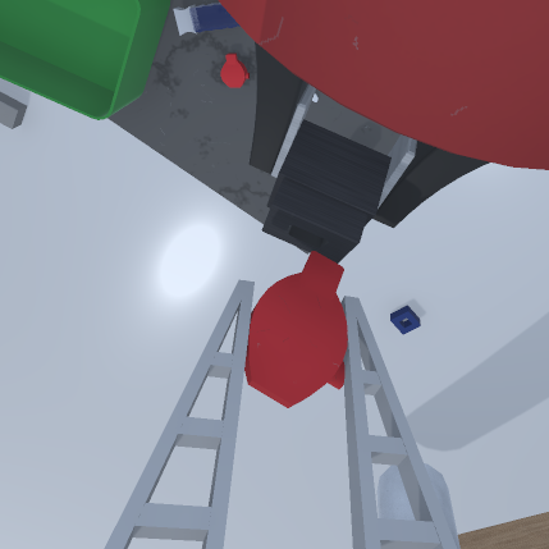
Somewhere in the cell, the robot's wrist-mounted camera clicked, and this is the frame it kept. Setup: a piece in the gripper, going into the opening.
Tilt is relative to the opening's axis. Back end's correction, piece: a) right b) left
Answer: a

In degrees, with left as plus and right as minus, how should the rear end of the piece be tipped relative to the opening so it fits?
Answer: -4°

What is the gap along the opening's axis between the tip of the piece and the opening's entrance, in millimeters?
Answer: 1.3 mm

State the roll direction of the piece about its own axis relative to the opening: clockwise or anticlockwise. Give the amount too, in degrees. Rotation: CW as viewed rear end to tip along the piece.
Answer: Clockwise, 1°

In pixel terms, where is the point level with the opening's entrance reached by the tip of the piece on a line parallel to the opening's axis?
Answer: (326, 258)

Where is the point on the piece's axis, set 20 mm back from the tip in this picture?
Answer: (292, 342)

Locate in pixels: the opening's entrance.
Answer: (306, 237)

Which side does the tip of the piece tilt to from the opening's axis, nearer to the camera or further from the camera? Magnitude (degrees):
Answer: Further, 9°

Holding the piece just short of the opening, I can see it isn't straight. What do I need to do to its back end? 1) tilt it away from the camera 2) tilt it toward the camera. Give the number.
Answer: 1

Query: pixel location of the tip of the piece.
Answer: (325, 263)

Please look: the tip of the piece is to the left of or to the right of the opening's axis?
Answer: Right

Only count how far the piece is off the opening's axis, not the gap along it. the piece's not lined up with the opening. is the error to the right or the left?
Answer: to the right

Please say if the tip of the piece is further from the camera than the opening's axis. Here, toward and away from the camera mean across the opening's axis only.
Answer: Yes

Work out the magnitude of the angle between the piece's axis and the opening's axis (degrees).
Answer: 10°
